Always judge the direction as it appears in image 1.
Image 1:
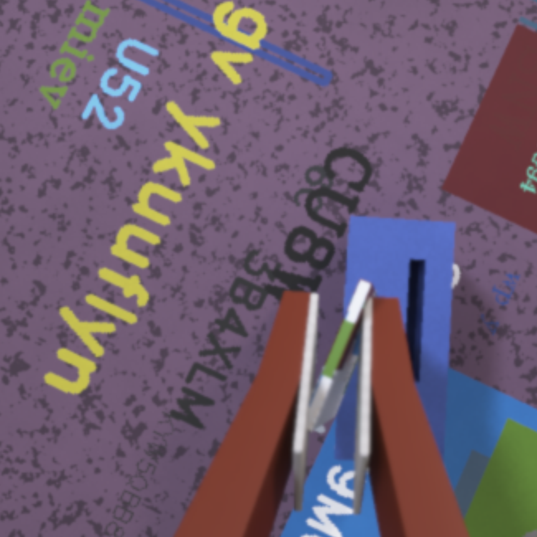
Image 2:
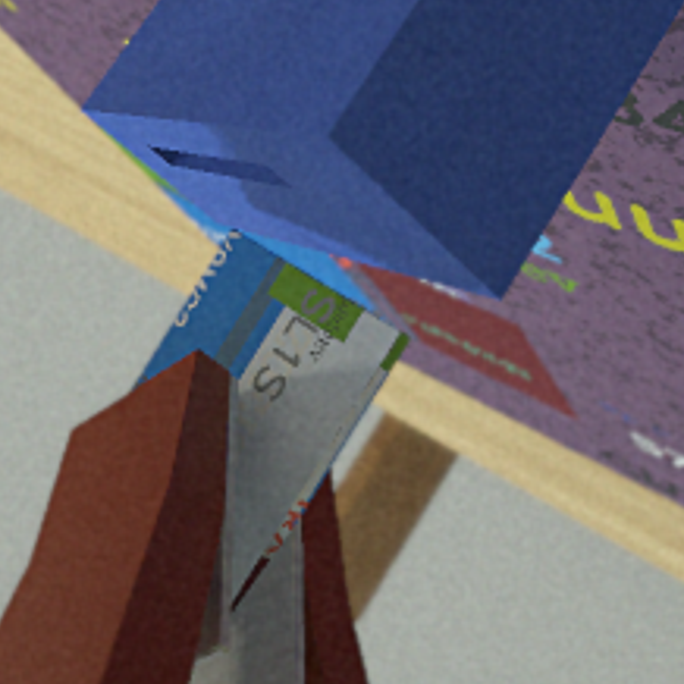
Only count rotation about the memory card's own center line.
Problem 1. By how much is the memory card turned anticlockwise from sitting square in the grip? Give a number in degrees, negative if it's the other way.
-19

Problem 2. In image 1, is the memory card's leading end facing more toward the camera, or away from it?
away
